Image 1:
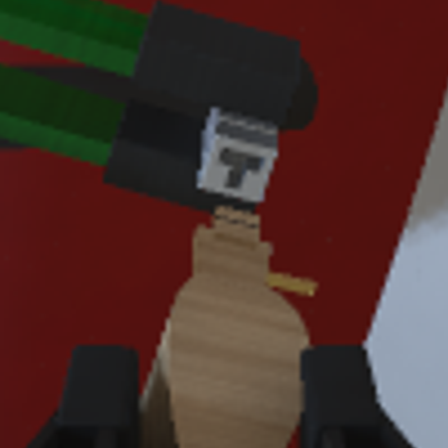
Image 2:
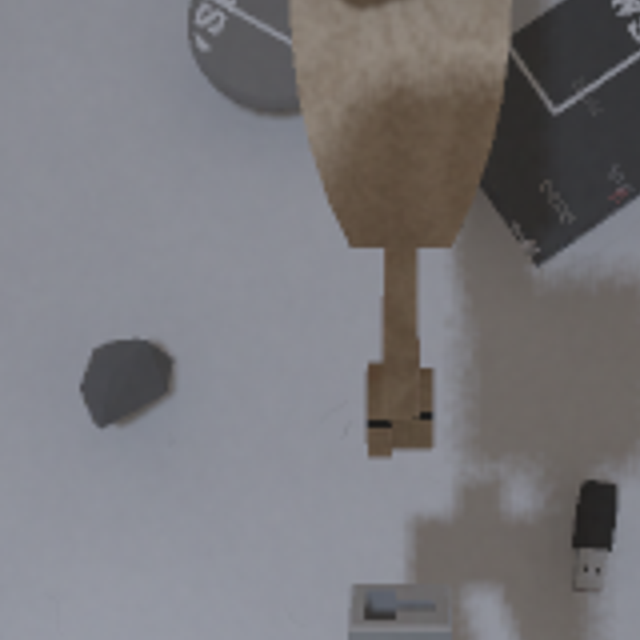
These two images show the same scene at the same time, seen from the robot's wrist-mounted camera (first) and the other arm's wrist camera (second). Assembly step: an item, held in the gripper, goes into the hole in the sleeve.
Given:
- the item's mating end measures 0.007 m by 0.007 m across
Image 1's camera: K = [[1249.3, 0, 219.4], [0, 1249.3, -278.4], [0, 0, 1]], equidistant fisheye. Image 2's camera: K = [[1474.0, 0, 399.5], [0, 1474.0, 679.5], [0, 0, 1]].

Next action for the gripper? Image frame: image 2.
It's lined up and straight, so slide it straight in.
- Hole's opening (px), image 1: [237, 170]
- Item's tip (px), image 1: [232, 226]
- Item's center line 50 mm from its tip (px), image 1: [218, 425]
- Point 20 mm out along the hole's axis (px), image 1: [233, 230]
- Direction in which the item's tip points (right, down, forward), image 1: [0.05, -0.16, 0.99]
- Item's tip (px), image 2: [400, 447]
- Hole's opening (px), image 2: [400, 604]
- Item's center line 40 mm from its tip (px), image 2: [400, 40]
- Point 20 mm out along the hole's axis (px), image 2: [400, 436]
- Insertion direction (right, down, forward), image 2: [0.00, 0.87, 0.49]
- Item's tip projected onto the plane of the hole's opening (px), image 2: [400, 605]
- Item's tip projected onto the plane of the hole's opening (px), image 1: [236, 170]
